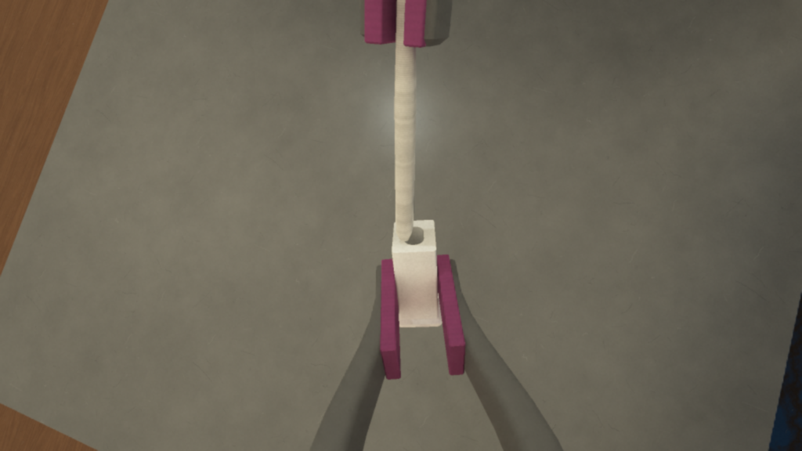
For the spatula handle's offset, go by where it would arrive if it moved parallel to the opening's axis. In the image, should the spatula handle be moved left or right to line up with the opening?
Right
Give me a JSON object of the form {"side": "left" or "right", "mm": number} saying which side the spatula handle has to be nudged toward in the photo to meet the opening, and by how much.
{"side": "right", "mm": 4}
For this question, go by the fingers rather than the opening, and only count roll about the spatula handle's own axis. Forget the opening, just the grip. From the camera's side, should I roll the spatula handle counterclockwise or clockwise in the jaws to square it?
clockwise
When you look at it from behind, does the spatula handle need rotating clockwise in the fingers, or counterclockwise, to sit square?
clockwise
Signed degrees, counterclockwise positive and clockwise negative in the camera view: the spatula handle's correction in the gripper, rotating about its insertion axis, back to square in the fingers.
-14°
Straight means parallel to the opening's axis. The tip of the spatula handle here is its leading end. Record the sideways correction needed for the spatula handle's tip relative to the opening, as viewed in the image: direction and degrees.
Right, 5°
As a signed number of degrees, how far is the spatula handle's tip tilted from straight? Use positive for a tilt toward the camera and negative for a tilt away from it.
-3°
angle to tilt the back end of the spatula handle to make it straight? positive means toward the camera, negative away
-3°
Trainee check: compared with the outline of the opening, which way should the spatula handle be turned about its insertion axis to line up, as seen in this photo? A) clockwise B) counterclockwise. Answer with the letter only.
B
